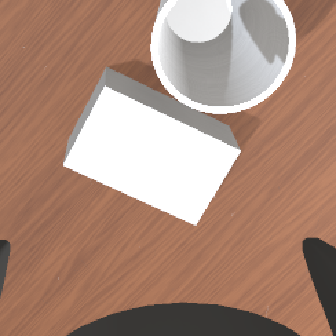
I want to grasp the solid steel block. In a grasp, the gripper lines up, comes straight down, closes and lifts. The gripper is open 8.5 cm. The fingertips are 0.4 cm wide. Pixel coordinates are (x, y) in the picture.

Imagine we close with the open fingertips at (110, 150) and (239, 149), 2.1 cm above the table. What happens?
A finger hits the solid steel block on the way in.
